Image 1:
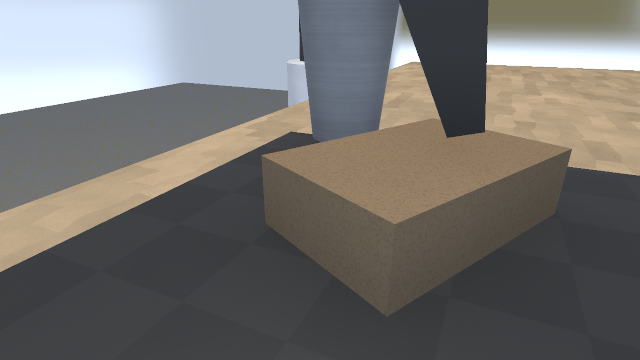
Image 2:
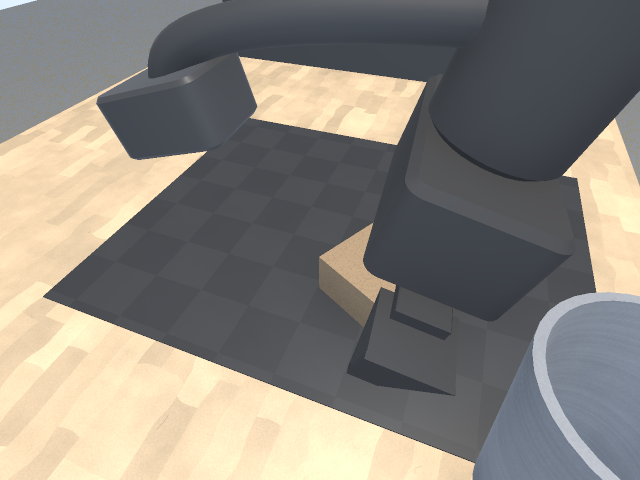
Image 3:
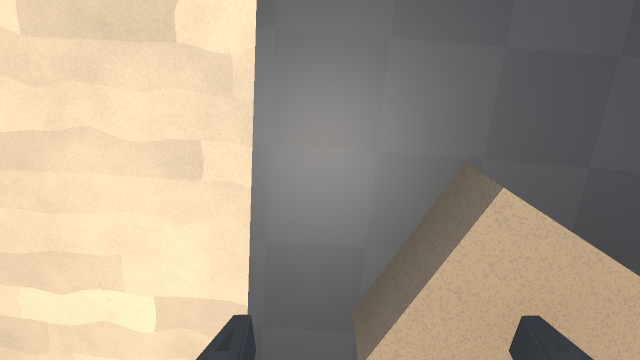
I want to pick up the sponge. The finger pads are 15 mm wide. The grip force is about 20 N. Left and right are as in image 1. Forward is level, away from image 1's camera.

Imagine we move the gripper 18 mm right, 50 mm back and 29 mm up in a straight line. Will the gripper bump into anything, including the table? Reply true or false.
false
